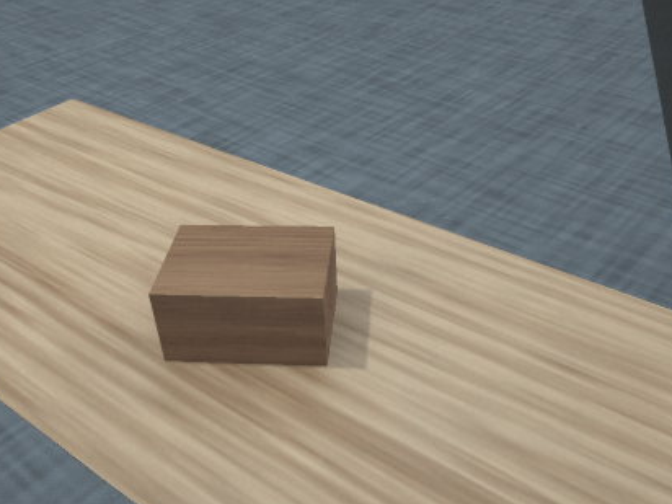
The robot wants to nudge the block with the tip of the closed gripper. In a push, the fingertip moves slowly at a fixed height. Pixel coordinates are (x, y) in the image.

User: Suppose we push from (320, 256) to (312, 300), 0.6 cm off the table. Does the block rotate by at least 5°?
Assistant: Yes
